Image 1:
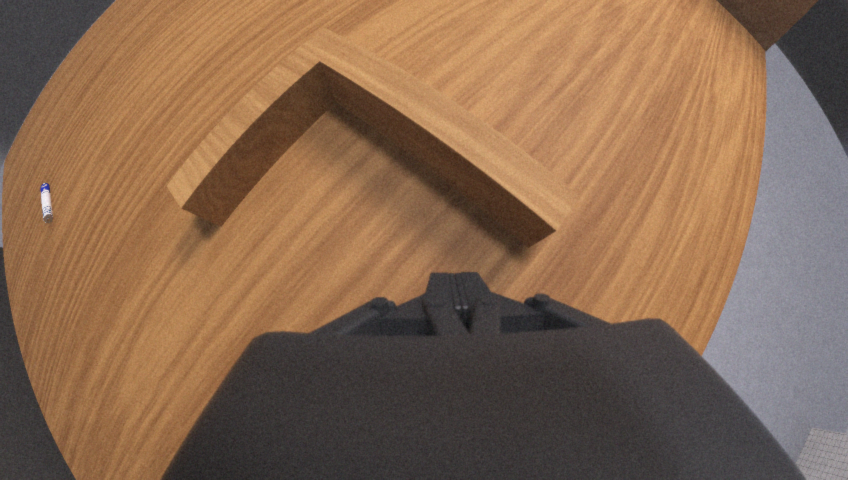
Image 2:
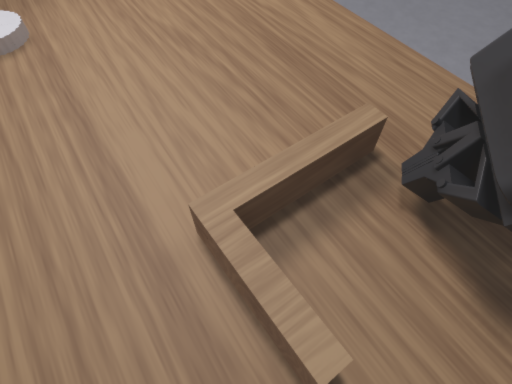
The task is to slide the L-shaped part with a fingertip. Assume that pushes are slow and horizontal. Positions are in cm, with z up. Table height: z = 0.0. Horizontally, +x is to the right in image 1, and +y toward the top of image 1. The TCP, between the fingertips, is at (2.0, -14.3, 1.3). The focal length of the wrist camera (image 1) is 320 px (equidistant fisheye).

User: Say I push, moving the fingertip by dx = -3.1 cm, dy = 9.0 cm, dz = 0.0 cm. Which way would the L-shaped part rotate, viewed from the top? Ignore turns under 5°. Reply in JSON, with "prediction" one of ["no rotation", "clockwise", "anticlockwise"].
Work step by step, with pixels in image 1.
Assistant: The push goes from (453, 301) to (376, 89).
In image 1, it goes mostly up.
The center of mass is at (350, 127).
The push's line passes right of the center of mass.
Pushing up, right of the center of mass, turns it counterclockwise.
Answer: {"prediction": "anticlockwise"}
